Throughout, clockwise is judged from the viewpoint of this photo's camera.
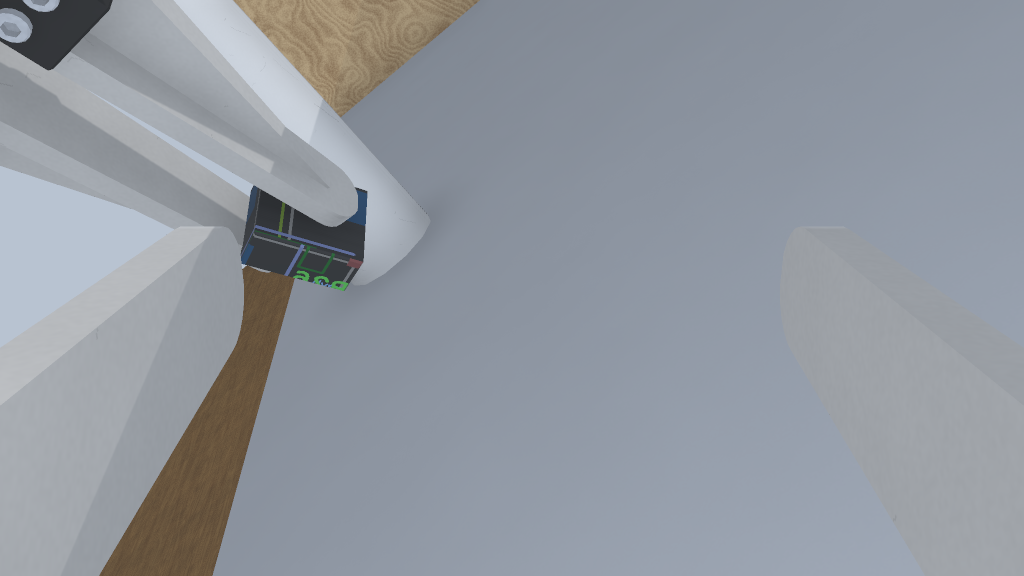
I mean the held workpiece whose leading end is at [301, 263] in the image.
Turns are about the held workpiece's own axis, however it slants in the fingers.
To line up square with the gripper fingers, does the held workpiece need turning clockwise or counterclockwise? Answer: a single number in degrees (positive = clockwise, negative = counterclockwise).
21
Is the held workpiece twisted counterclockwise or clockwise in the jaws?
Counterclockwise
